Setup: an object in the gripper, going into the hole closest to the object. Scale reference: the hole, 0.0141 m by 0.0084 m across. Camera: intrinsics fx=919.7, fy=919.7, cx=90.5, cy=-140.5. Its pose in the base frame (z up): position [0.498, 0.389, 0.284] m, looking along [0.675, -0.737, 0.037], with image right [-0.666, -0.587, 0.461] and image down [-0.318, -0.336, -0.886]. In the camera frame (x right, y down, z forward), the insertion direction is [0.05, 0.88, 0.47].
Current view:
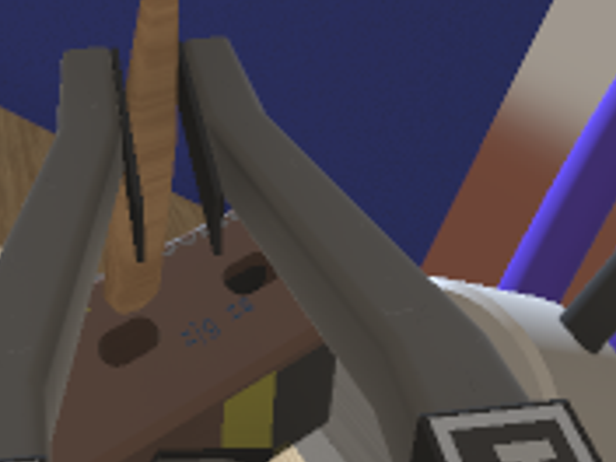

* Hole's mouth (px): (128, 341)
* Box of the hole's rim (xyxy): [97, 316, 160, 366]
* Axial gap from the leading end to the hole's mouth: 11.6 mm
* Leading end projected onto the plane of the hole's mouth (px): (131, 339)
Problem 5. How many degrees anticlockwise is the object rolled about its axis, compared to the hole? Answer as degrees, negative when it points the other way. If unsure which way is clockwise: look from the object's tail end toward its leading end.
-3.4
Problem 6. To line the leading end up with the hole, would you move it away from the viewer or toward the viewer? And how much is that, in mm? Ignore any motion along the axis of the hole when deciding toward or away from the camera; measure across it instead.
0.4 mm toward
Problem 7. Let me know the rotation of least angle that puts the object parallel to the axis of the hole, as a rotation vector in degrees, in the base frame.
[-7, 1, -1]
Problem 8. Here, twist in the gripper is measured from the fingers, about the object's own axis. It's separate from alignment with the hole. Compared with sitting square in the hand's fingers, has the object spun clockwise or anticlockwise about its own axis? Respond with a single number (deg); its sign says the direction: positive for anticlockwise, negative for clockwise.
21.1
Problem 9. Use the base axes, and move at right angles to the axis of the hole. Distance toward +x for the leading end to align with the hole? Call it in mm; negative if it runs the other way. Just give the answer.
0.1
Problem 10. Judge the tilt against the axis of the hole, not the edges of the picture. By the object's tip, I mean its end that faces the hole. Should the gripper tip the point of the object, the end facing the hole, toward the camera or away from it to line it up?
Away from it
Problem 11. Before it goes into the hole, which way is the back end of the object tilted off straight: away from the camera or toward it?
The back end is tilted 3.9° away from the camera.
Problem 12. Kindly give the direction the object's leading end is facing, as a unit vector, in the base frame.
[0.02, -0.57, -0.82]
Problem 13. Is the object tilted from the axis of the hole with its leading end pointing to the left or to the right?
Left
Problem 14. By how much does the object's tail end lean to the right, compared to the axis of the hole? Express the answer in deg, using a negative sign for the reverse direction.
5.9
